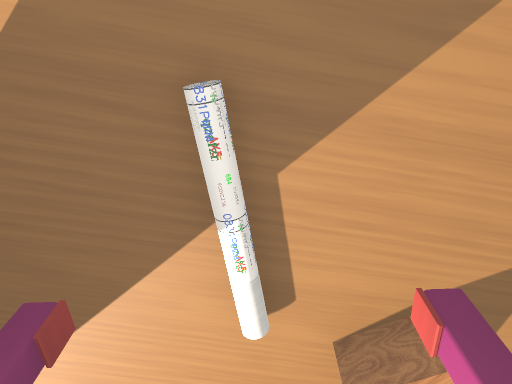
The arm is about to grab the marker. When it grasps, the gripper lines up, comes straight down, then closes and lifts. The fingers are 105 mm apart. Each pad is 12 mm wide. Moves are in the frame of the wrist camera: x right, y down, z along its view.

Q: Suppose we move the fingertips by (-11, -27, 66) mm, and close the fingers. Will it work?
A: Yes.

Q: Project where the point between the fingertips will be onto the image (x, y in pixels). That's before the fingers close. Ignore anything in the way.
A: (222, 210)

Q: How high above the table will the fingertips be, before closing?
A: 7 mm
